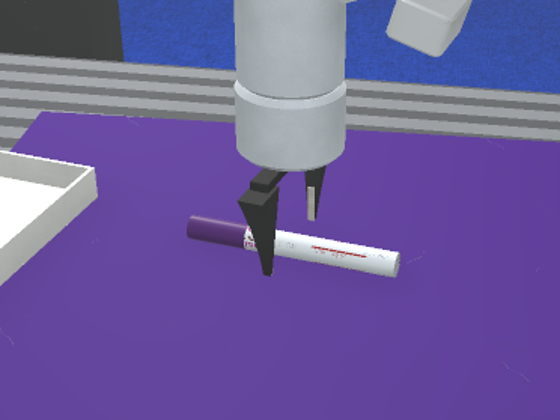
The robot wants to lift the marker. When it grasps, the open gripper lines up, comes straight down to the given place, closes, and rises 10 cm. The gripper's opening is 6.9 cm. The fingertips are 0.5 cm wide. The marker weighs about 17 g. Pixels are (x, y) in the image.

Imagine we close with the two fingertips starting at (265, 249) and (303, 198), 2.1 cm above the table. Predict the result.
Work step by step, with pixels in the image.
Way in: clear.
Between the pads: nothing. They close 0.5 cm short of it.
Answer: The fingers miss it, and close on air.
